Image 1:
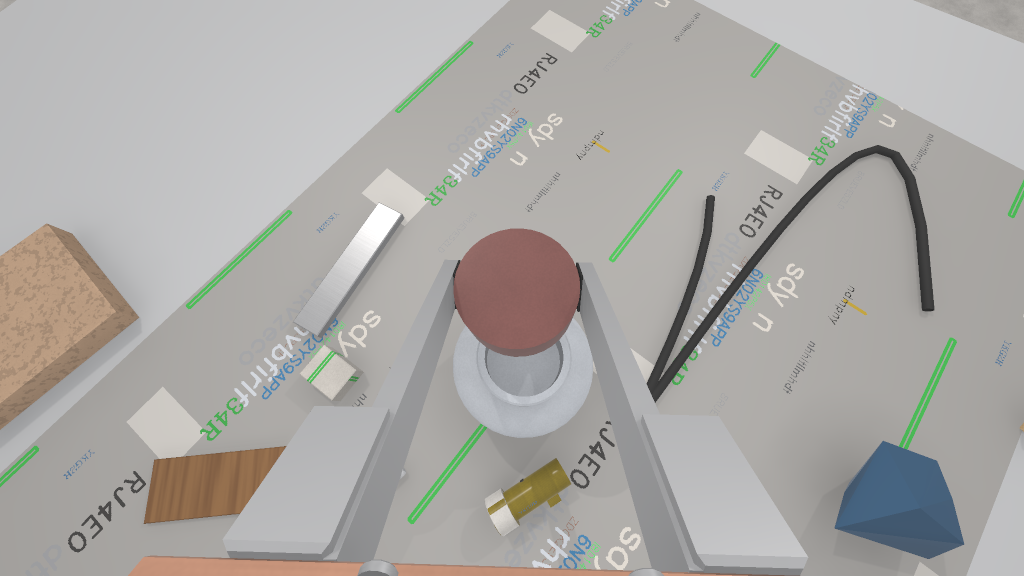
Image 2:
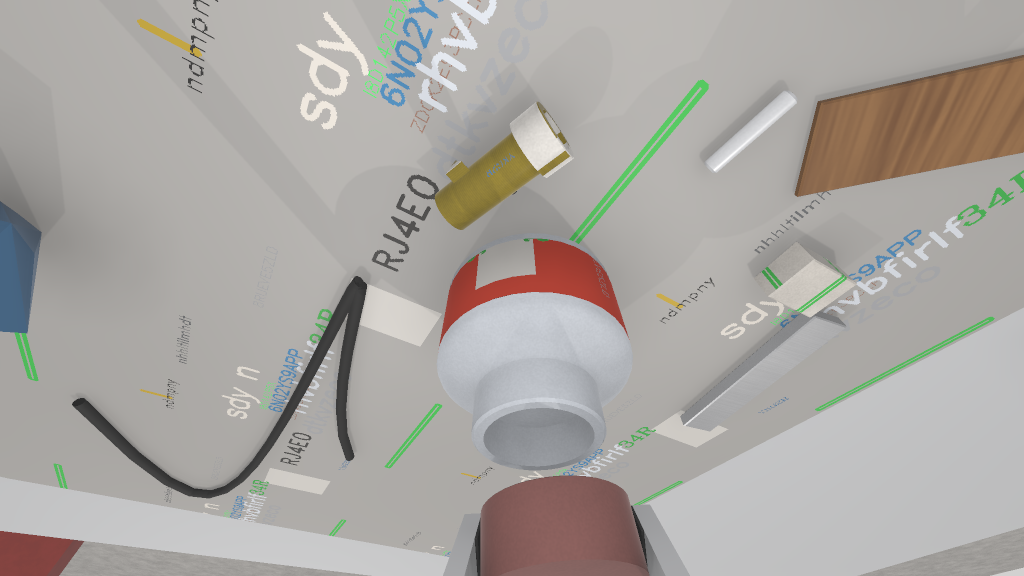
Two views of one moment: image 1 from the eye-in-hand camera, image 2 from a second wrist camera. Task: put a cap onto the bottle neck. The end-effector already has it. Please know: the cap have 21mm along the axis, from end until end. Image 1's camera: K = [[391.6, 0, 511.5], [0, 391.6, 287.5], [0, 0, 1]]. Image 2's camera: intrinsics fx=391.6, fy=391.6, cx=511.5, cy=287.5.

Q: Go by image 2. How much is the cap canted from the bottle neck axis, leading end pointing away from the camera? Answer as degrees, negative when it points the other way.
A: 0
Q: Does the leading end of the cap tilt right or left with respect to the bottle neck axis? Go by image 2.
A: Left
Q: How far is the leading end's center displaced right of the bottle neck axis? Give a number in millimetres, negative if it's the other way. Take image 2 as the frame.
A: 3.4
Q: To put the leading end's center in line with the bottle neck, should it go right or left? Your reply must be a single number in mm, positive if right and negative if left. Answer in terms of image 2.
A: -3.4
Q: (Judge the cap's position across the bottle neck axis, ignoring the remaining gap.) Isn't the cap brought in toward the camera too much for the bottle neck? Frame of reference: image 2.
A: No
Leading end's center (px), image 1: [518, 300]
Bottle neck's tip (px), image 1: [524, 355]
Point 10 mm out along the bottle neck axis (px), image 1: [524, 352]
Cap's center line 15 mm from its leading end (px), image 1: [516, 290]
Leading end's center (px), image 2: [554, 509]
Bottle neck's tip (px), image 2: [538, 439]
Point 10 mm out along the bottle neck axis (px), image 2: [540, 470]
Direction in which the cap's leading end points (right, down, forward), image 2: [-0.05, -0.63, 0.77]
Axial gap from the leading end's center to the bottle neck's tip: 12.7 mm
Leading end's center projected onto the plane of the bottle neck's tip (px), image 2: [551, 471]
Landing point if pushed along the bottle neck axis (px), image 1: [518, 307]
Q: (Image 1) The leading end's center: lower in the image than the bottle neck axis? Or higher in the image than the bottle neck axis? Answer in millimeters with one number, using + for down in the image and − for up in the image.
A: -22.4
